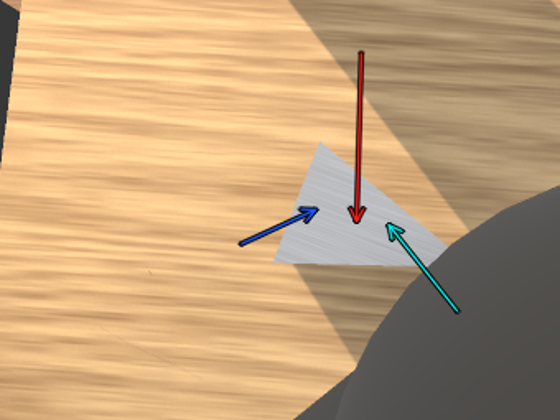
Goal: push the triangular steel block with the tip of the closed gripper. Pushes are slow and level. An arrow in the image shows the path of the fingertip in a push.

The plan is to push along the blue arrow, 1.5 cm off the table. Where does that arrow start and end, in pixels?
From [241, 244] to [315, 209]

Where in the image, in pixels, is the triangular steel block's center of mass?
[357, 224]

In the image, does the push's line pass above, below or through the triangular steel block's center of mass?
Above it

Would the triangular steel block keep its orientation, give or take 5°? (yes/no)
no
